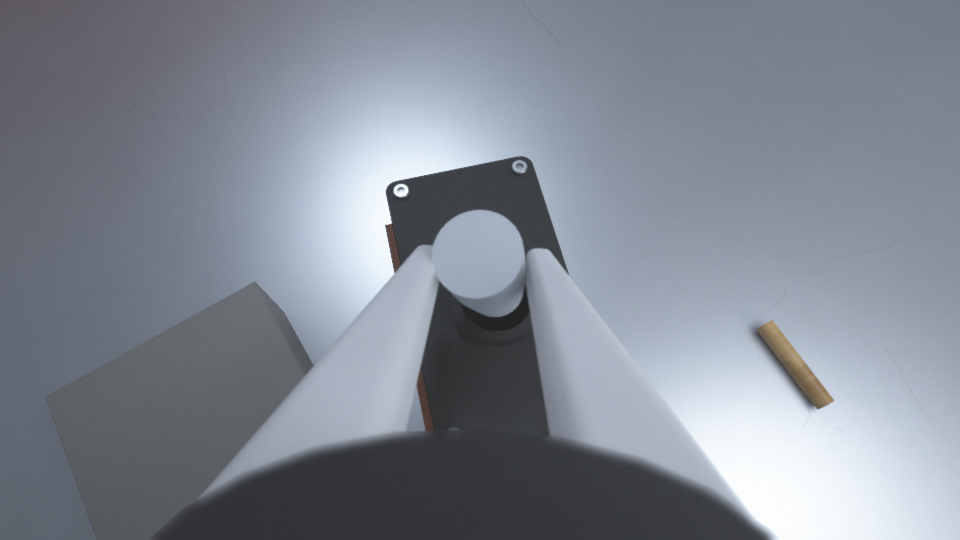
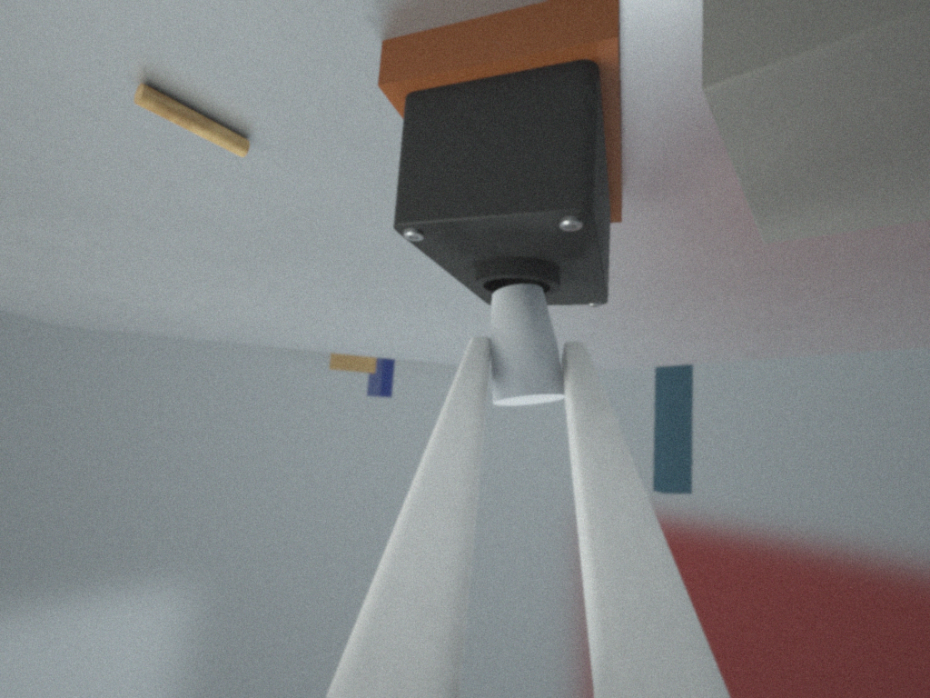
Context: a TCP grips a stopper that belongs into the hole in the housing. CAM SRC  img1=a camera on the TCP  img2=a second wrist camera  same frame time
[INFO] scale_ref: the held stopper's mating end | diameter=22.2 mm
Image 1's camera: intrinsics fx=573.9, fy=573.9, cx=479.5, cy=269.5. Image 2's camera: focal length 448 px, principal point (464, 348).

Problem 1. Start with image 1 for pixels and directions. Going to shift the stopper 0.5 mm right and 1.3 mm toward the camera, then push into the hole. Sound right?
Not yet. Tilt the stopper's tail end 8° right and 7° away from the camera, pivoting on its tip. Then make that move, and push it straight in.
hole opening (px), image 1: (496, 295)
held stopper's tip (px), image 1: (495, 289)
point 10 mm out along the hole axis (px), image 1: (497, 284)
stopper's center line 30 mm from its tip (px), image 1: (481, 261)
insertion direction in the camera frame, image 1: [-0.01, 0.39, 0.92]
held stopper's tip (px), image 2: (517, 293)
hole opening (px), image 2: (516, 287)
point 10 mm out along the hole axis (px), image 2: (515, 316)
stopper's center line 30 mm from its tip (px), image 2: (527, 379)
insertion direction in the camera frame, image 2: [0.07, -0.99, 0.12]
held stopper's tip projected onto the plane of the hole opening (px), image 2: (517, 288)
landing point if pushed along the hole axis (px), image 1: (495, 291)

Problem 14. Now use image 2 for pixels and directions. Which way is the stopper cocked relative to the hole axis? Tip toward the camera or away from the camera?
away

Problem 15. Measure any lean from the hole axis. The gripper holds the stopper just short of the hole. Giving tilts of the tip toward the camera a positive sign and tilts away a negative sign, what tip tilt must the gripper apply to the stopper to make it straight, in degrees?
+6°
